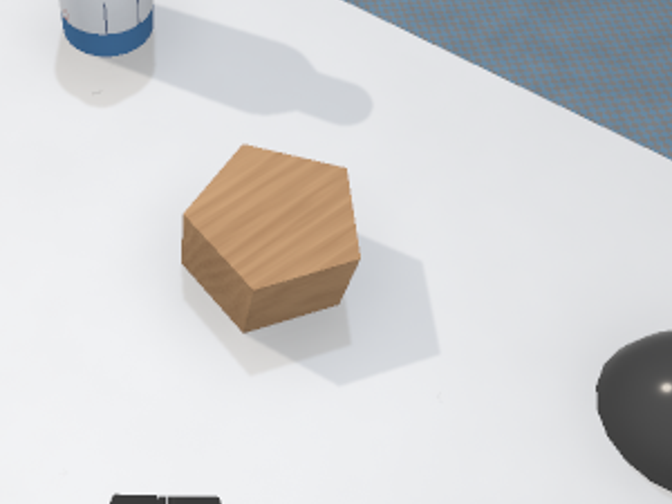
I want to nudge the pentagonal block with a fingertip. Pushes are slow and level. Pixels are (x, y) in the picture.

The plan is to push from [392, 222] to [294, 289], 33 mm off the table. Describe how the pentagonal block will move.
It slides, and turns clockwise by about 40° (seen from above).
